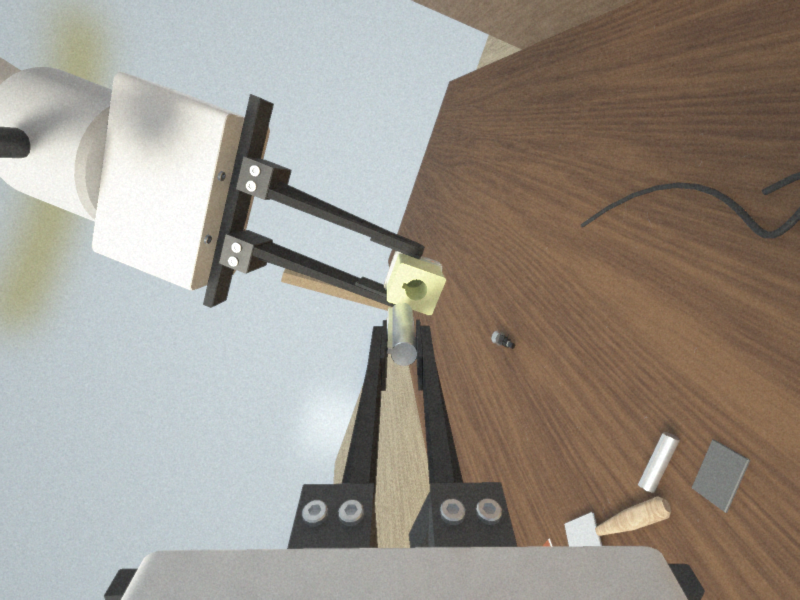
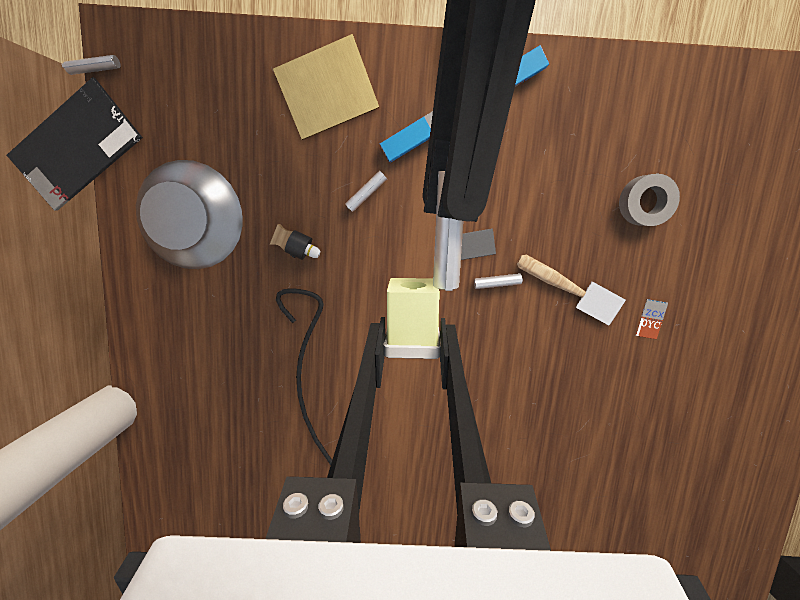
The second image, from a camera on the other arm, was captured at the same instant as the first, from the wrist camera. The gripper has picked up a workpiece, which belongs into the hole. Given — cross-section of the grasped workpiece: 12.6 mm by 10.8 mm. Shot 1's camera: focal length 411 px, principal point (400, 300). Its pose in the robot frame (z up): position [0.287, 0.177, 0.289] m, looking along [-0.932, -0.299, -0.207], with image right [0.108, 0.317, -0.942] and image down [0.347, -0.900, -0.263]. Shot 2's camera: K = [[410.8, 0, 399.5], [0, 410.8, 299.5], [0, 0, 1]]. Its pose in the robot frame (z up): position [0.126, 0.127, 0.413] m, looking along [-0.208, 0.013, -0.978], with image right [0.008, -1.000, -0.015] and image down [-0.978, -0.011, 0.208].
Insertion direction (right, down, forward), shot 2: [-0.01, 0.96, 0.29]
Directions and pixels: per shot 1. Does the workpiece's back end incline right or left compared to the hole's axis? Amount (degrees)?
Left, 1°
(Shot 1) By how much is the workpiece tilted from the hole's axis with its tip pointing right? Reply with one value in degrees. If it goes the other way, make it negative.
+1
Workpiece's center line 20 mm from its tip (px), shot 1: (402, 328)
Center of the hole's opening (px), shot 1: (416, 289)
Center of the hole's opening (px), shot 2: (413, 284)
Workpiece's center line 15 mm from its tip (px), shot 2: (447, 250)
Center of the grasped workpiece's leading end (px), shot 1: (401, 312)
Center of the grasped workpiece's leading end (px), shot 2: (445, 286)
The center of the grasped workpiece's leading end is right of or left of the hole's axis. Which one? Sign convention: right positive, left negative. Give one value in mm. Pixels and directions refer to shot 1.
-9
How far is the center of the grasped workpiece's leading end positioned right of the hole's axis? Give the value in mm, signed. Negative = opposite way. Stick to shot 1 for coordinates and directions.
-9
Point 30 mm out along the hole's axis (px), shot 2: (414, 212)
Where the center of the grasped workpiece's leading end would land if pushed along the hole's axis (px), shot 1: (401, 312)
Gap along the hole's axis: 0 mm
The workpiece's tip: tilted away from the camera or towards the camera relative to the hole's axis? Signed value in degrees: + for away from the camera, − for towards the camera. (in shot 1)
-1
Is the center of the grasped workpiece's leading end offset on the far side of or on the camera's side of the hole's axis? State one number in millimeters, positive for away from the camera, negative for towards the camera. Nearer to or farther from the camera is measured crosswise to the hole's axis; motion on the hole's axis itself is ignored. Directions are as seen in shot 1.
+11
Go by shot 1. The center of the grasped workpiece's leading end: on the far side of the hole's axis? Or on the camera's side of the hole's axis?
Far side
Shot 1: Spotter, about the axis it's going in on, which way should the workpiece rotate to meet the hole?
Clockwise
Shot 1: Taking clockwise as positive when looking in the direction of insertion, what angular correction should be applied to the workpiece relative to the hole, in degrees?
7°
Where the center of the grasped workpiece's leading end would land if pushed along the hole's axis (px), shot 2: (445, 287)
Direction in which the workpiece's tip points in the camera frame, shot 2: [-0.02, 0.95, 0.30]
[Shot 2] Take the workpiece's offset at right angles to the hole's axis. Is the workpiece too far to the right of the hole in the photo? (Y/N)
Y
